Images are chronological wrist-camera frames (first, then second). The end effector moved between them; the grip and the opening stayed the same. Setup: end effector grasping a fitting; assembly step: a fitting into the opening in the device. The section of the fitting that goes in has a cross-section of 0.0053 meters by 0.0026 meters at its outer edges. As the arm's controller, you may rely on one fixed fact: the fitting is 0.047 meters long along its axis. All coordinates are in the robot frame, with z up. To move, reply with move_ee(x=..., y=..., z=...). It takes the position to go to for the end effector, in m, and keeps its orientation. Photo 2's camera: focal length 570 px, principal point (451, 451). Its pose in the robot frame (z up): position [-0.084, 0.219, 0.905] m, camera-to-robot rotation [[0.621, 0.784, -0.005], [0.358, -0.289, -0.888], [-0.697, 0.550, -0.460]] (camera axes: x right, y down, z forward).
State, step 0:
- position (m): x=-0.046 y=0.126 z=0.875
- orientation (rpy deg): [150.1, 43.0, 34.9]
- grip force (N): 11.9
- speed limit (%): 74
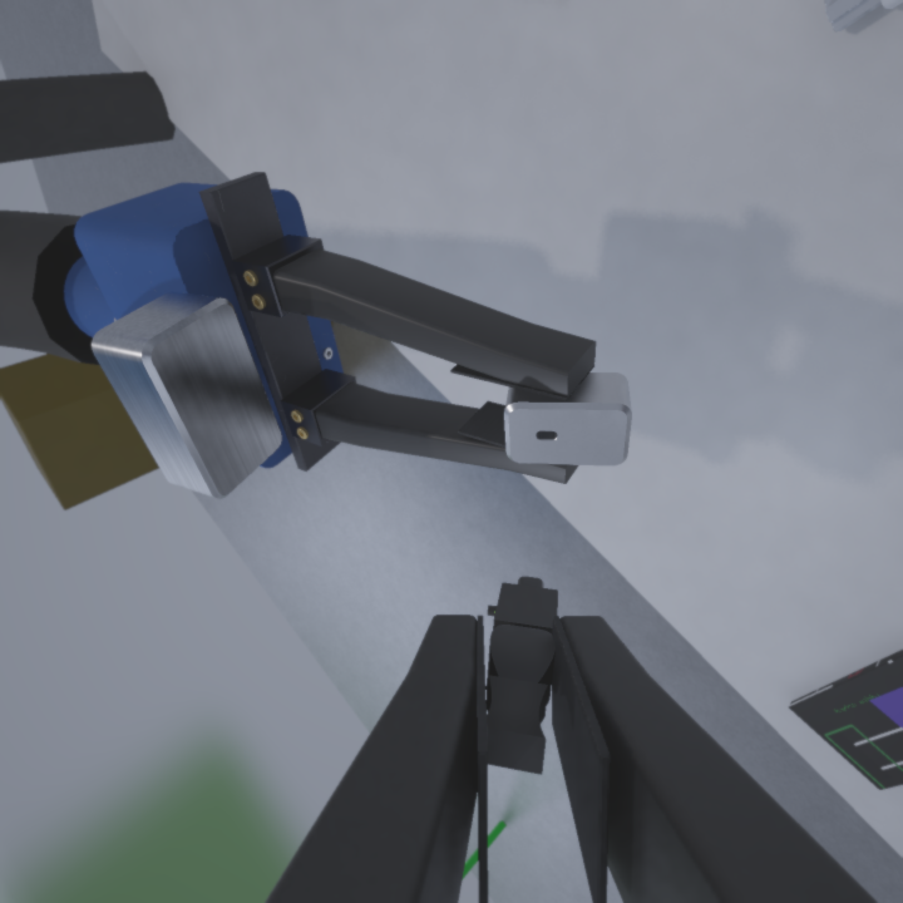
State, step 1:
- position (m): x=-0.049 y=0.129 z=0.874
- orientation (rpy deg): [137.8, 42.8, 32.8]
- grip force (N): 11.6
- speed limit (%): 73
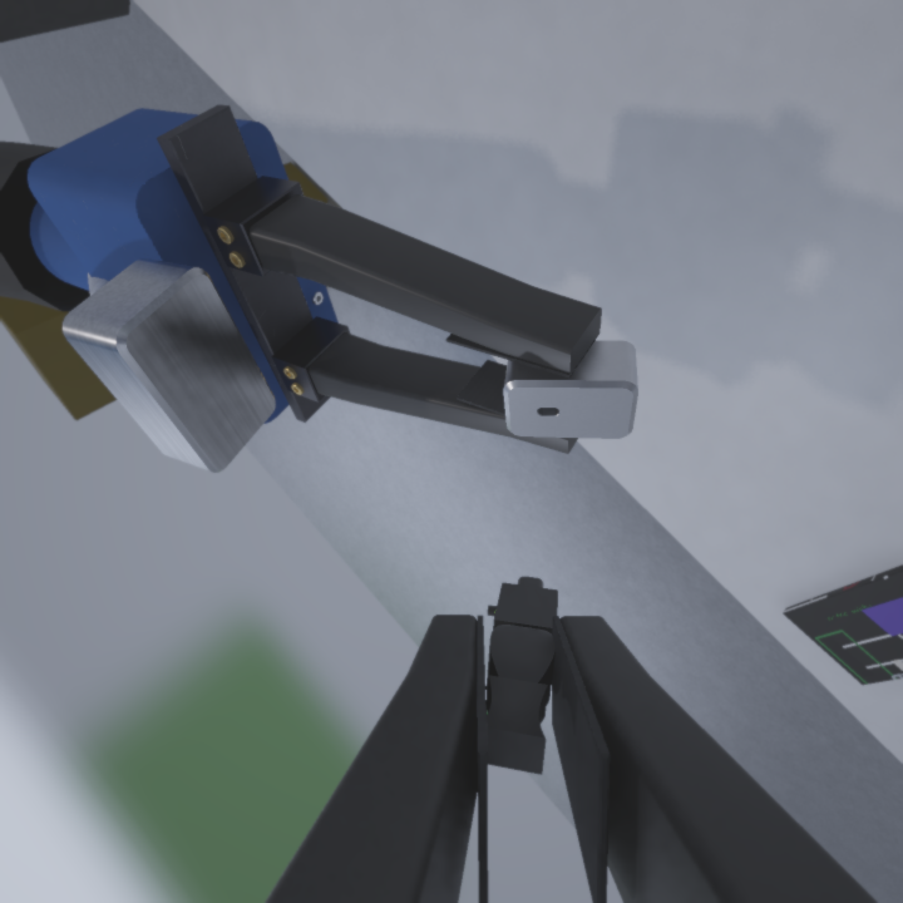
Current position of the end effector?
x=-0.049 y=0.129 z=0.874

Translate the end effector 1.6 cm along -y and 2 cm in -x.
move_ee(x=-0.069, y=0.113, z=0.874)

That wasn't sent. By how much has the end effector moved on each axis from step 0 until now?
x=-0.003 y=0.003 z=-0.001
